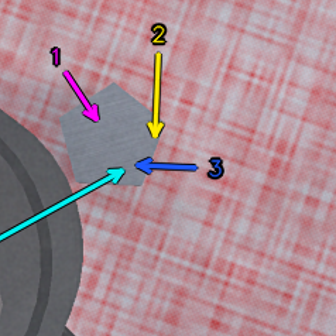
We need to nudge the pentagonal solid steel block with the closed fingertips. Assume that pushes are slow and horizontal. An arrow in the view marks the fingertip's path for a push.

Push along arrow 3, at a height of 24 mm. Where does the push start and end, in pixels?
From [194, 167] to [138, 165]

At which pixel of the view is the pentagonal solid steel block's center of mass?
[111, 140]

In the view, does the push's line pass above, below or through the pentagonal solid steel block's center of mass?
Below it

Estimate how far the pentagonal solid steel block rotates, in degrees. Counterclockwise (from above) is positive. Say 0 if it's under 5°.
-17
